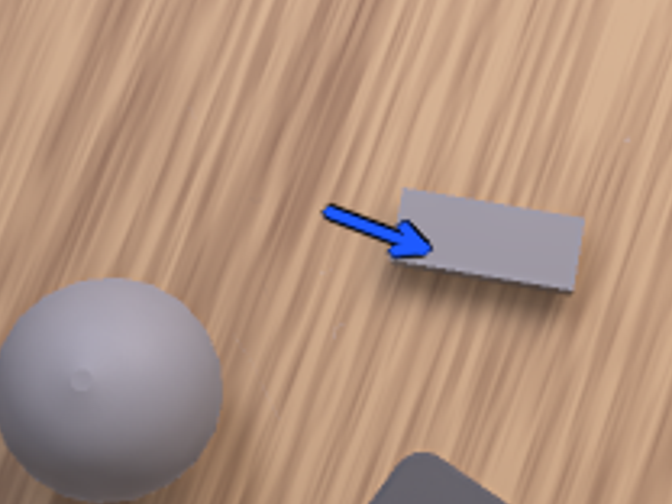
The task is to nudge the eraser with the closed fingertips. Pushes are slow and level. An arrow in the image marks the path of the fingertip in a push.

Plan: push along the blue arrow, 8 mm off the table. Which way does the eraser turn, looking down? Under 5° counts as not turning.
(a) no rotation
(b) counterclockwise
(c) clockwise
b

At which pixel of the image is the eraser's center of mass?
(488, 242)

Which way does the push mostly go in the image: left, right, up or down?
right

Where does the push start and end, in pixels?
From (329, 212) to (423, 248)
